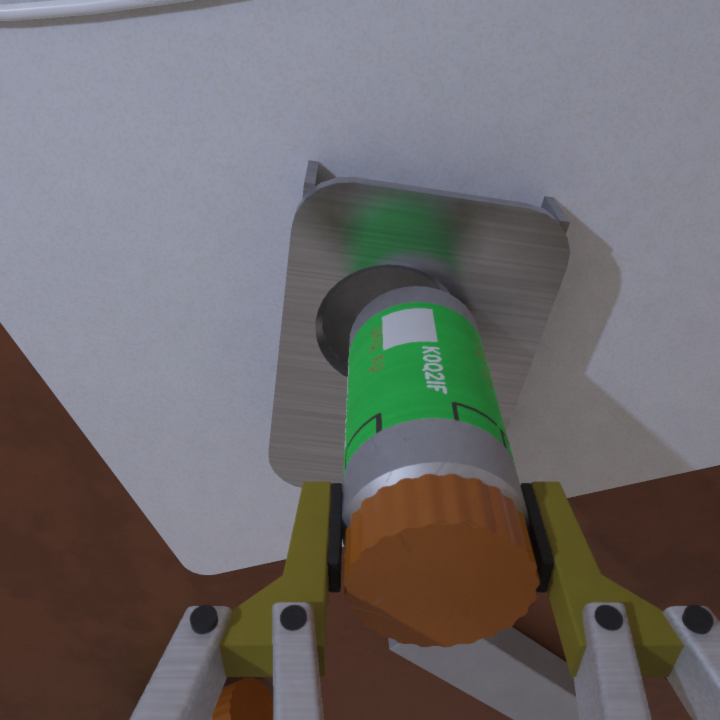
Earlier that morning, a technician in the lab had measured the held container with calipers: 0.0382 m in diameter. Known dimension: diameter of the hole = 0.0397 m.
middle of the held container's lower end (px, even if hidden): (413, 339)
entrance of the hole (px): (387, 329)
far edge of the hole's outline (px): (393, 381)
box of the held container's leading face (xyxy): [356, 289, 470, 386]
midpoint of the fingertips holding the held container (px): (430, 497)
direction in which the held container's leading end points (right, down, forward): [0.01, -0.55, 0.84]
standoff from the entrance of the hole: 3.8 mm
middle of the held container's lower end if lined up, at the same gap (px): (388, 336)
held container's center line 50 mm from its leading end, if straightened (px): (427, 457)
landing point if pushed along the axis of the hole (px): (412, 333)

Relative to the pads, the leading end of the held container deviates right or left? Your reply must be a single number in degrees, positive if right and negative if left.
1

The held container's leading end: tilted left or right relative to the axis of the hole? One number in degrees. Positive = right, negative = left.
0

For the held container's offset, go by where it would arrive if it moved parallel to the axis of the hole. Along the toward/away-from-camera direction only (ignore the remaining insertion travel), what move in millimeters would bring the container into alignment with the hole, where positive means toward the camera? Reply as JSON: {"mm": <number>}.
{"mm": 2.1}

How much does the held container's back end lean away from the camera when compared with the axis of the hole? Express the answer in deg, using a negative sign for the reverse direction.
-1

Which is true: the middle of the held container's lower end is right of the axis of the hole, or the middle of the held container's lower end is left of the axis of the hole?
right

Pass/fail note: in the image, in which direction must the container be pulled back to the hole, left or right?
Left
